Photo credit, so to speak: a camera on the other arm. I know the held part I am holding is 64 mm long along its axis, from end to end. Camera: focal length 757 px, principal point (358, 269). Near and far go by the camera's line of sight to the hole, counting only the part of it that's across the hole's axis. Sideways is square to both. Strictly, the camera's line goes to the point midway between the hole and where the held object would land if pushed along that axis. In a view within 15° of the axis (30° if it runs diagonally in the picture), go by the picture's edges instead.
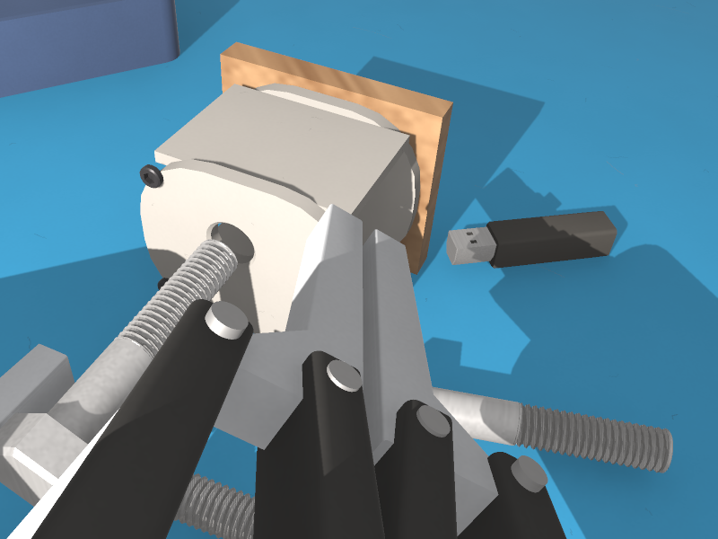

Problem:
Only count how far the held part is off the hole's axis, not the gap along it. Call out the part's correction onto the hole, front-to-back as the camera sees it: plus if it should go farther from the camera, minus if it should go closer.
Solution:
-0.7 mm

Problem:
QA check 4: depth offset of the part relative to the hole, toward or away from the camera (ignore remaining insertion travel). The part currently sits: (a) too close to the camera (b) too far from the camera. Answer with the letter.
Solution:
b
